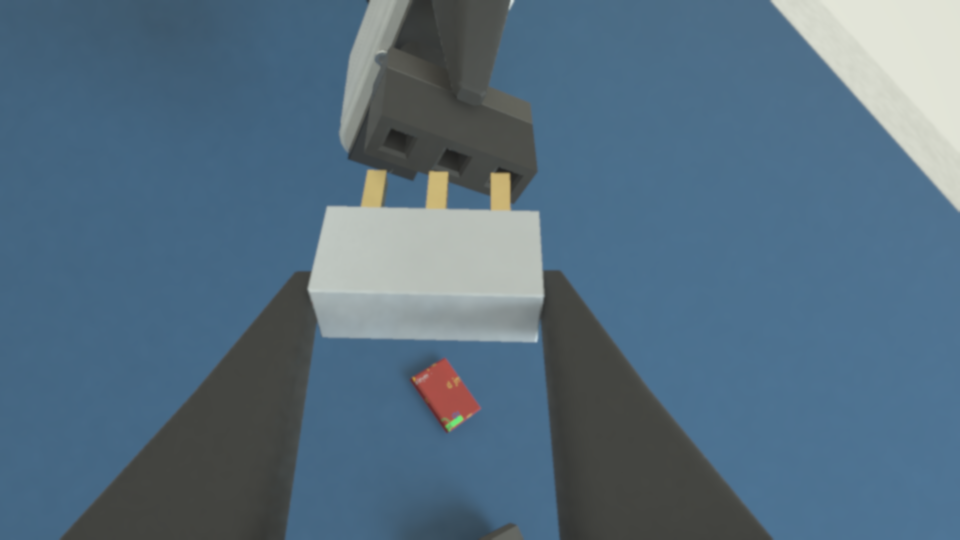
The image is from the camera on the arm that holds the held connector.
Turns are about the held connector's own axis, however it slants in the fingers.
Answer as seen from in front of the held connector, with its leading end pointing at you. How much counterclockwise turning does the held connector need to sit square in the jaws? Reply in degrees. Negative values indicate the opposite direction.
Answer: 0
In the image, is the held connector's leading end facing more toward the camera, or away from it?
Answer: away
